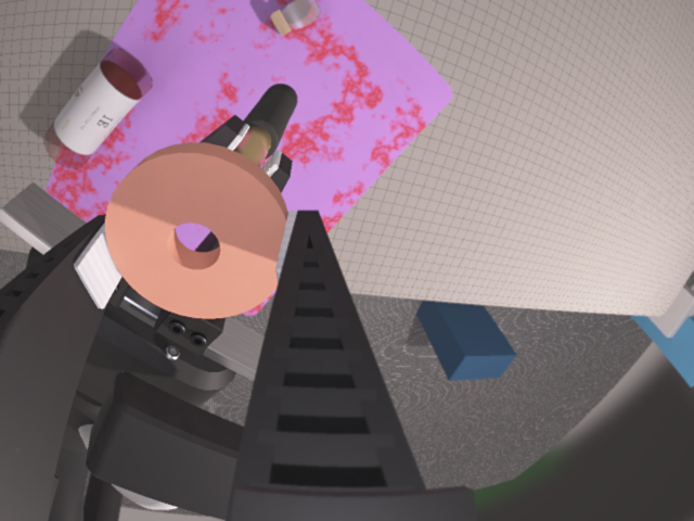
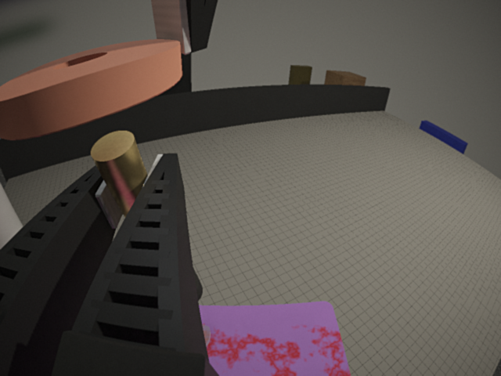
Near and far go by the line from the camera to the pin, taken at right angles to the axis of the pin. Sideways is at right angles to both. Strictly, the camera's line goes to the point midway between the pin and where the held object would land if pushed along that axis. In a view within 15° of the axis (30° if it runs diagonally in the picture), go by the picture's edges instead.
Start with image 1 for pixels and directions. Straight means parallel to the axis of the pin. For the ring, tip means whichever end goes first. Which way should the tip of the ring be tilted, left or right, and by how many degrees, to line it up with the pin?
Right, 3.2 degrees
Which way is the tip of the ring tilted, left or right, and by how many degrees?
Left, 3.2 degrees
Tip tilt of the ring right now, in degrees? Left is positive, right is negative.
+3.2°
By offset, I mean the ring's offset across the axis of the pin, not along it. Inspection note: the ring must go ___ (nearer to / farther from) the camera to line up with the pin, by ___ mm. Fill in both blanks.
Farther from, 0.7 mm
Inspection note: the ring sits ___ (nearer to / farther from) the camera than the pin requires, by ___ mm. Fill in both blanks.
Nearer to, 0.7 mm
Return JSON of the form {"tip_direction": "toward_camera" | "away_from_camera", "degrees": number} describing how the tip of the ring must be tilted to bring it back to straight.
{"tip_direction": "toward_camera", "degrees": 8.8}
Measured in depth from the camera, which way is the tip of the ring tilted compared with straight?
Away from the camera
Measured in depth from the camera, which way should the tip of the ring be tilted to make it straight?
Toward the camera
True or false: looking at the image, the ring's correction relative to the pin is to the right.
True
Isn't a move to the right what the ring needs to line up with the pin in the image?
Yes
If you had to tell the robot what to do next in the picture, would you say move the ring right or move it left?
I'd say move it right.
